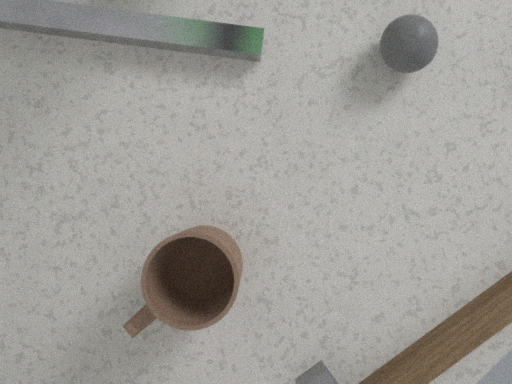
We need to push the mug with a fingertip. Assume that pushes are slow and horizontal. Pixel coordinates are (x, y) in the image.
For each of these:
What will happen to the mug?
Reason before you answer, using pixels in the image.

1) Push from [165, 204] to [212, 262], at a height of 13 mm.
Center of mass: [192, 275]
Looking along the push, its line passes 15 mm left of the center of mass.
Pushing on the left turns it clockwise.
Answer: It slides, and turns clockwise by about 40° (seen from above).
